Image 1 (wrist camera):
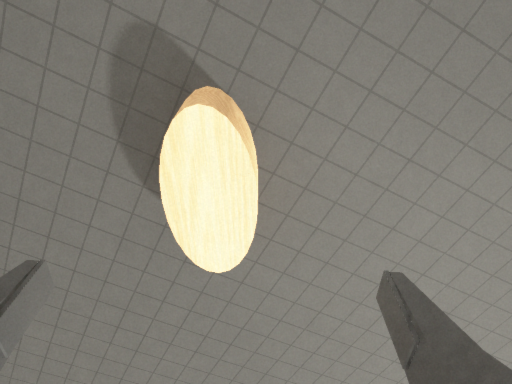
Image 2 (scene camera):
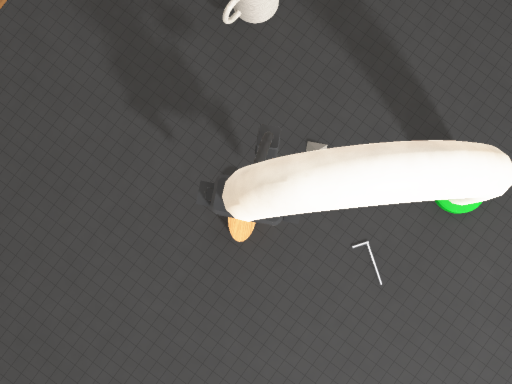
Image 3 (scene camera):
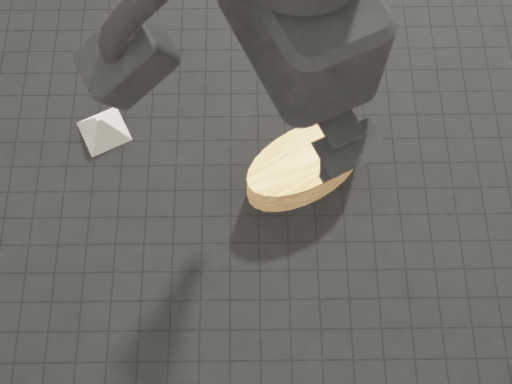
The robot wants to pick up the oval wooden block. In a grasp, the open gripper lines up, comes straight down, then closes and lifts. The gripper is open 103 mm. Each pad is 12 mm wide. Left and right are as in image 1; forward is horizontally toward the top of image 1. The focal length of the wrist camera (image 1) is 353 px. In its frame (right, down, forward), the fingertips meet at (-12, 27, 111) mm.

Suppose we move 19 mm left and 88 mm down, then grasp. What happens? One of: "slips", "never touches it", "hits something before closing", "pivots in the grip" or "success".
success
